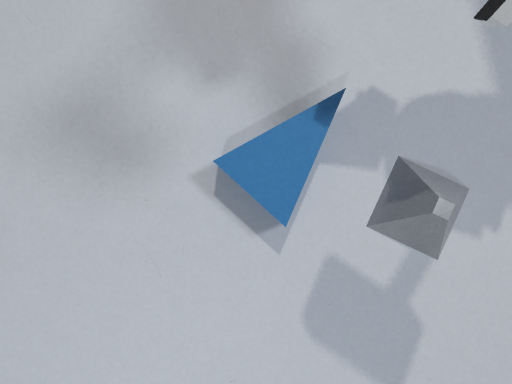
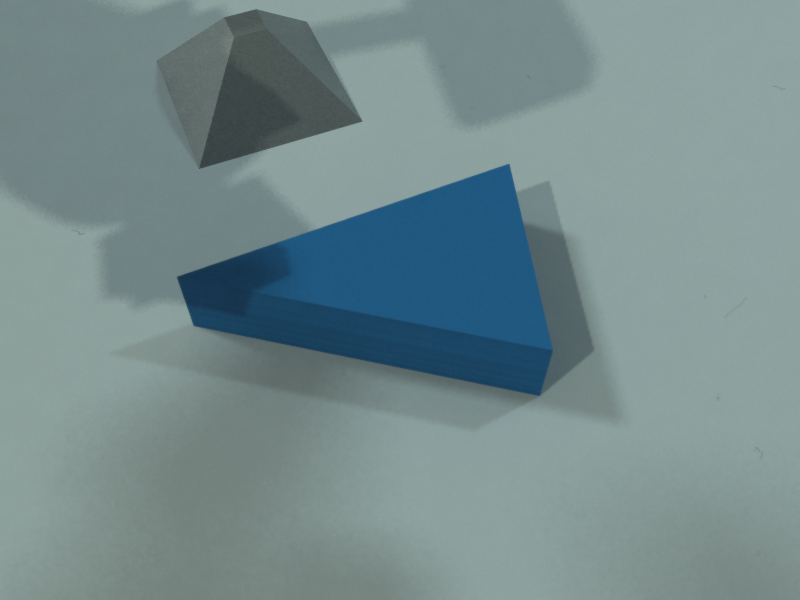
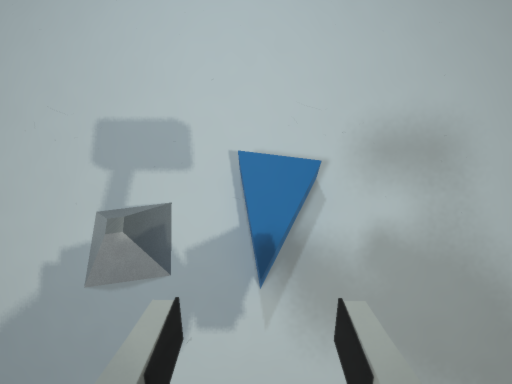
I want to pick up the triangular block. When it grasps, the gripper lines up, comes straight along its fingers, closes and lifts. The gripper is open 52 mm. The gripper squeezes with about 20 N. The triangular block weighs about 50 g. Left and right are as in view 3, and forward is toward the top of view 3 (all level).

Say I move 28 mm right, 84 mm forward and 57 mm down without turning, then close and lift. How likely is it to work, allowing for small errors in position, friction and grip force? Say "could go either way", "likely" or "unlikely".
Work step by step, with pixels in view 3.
Open fingertips: [260, 191] and [340, 191]
Their height above the table: 19 mm
Way in: a finger hits the triangular block at [259, 212].
Answer: unlikely
